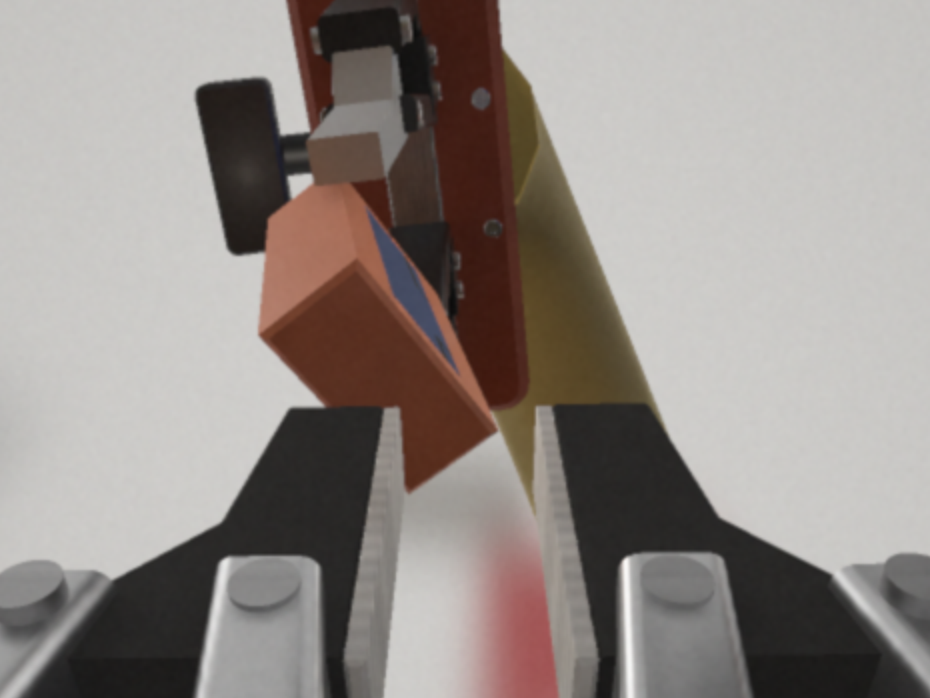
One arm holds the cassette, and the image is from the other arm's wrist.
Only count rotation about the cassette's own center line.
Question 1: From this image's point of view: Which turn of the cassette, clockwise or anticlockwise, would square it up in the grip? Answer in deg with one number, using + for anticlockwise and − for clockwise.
-29

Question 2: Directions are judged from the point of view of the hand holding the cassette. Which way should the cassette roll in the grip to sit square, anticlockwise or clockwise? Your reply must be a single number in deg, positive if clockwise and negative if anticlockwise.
-29

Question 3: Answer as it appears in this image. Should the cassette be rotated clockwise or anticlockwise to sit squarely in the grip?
clockwise
